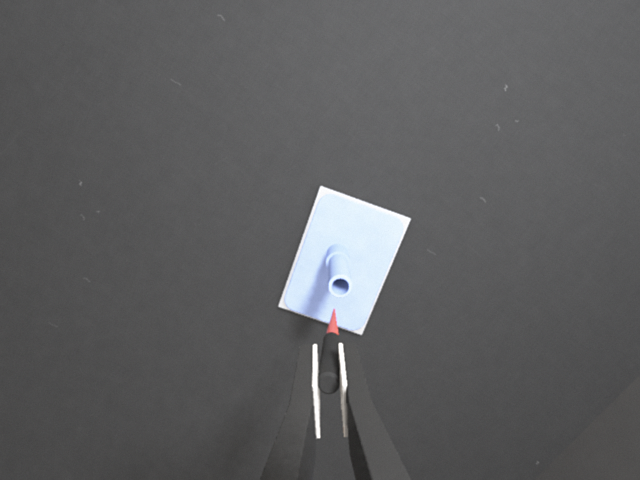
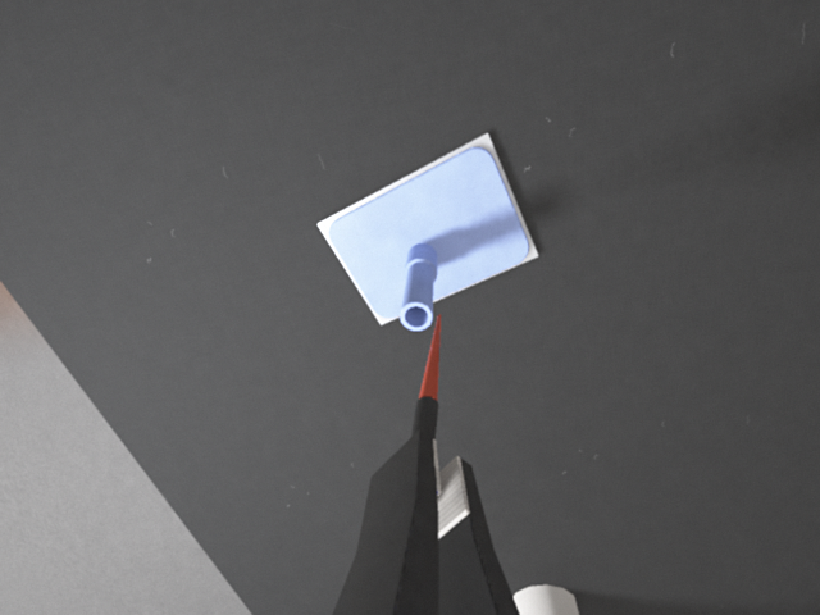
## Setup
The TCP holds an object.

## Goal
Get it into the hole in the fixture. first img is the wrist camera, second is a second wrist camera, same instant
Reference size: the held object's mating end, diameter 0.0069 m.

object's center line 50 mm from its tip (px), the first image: (332, 337)

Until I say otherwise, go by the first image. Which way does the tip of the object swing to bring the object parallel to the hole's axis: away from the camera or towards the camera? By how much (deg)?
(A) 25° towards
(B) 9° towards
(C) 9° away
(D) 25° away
B

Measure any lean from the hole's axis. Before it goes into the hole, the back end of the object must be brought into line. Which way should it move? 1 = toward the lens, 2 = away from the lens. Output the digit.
2
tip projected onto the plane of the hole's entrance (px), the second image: (439, 306)

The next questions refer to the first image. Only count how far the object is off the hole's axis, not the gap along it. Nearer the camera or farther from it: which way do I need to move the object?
Nearer the camera.

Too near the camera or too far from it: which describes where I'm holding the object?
Too far from it.
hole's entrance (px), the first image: (340, 286)
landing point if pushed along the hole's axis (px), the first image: (334, 303)
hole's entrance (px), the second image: (416, 317)
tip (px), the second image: (439, 315)
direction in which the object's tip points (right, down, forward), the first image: [0.07, -0.06, 1.00]
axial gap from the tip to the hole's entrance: 9.2 mm
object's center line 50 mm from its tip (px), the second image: (428, 396)
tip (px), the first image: (334, 309)
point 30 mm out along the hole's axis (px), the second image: (412, 350)

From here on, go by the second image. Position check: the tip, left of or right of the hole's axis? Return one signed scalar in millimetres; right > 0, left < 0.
+11.0

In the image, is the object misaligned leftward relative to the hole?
No

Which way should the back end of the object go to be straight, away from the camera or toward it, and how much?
Toward the camera, 8 degrees.

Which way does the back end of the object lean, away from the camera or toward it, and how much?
Away from the camera, 8 degrees.
